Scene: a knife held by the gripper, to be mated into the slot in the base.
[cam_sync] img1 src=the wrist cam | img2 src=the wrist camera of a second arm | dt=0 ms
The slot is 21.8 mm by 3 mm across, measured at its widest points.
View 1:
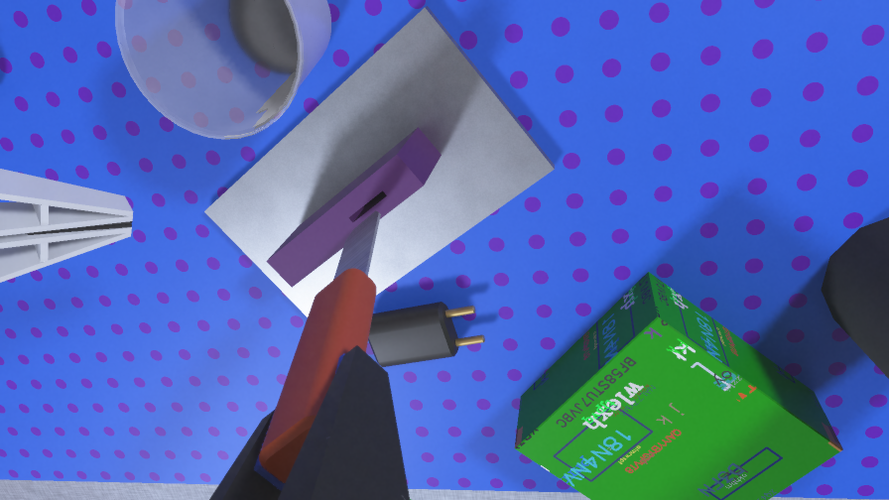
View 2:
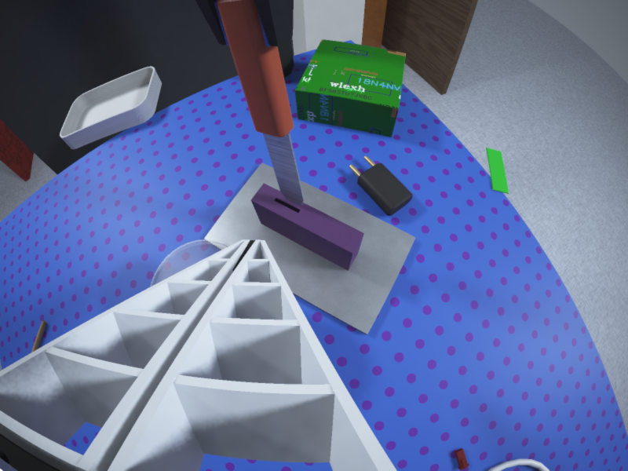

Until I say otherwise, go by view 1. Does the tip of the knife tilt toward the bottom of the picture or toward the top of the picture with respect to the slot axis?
Down
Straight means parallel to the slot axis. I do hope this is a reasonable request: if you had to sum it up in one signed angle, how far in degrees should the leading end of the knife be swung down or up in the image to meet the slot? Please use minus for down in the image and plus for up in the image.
+2°
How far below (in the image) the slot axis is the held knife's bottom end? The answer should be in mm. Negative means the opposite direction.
5.5
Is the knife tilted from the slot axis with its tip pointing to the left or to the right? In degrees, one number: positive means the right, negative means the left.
-11
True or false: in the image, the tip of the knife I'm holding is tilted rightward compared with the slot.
False
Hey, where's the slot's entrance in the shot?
(367, 207)
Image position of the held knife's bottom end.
(364, 220)
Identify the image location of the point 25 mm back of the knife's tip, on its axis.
(358, 243)
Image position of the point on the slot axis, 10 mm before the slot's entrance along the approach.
(361, 215)
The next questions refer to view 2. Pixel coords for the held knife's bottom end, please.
(294, 202)
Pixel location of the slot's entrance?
(287, 205)
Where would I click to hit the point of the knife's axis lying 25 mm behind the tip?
(287, 179)
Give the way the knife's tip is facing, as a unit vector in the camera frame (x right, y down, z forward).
[0.12, 0.54, 0.83]
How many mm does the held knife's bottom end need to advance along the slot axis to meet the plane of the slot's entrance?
2.7 mm
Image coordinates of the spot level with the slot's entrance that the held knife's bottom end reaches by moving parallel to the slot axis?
(294, 203)
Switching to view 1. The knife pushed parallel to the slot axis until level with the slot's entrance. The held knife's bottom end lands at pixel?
(366, 218)
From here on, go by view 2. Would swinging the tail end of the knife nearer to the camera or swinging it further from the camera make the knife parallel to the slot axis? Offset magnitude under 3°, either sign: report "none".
Nearer
